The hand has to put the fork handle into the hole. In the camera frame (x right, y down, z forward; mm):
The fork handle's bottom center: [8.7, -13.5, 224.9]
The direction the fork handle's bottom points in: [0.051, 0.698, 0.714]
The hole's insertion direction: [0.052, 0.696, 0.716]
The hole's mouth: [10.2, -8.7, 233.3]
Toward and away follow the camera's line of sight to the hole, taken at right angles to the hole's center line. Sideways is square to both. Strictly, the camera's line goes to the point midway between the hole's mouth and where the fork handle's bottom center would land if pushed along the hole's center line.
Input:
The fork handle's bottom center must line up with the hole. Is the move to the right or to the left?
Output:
Right
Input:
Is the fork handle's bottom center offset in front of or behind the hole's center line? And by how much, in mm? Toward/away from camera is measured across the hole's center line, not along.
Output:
In front, 2.4 mm
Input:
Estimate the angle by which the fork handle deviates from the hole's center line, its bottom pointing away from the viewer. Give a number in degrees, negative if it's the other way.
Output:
0
